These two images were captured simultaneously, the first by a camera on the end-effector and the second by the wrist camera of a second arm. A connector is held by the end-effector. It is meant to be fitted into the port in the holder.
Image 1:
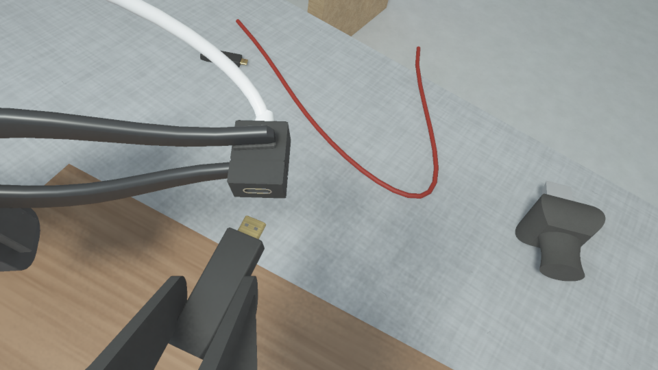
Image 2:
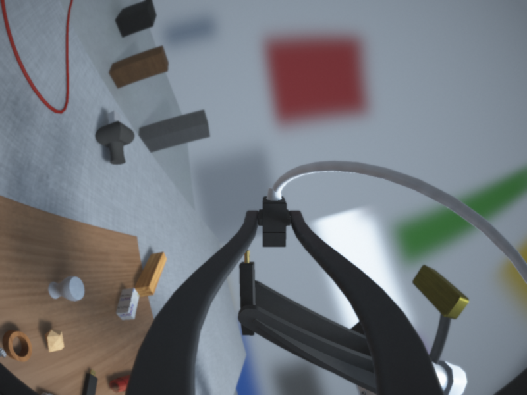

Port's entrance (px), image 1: [257, 190]
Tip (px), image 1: [256, 219]
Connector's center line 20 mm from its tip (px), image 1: [229, 270]
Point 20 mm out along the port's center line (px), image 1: [250, 249]
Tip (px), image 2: [247, 250]
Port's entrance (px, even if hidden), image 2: [273, 241]
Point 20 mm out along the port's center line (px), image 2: [273, 272]
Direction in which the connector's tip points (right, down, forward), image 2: [-0.02, -0.98, 0.18]
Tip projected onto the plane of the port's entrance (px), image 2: [246, 242]
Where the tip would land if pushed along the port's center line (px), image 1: [257, 207]
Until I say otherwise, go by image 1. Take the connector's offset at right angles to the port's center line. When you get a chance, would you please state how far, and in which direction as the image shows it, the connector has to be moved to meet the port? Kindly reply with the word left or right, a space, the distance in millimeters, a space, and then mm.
left 1 mm
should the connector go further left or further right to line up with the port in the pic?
further left
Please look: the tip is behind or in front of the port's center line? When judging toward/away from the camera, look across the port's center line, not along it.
Behind
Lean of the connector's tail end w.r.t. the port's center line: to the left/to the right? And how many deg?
21° left
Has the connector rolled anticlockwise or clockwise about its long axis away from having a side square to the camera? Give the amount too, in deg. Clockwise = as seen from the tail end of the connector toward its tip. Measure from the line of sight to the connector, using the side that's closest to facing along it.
17° anticlockwise
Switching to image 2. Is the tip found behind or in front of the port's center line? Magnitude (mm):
2 mm in front
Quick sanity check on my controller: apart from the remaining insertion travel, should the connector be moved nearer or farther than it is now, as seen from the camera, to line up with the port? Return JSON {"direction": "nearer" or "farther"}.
{"direction": "farther"}
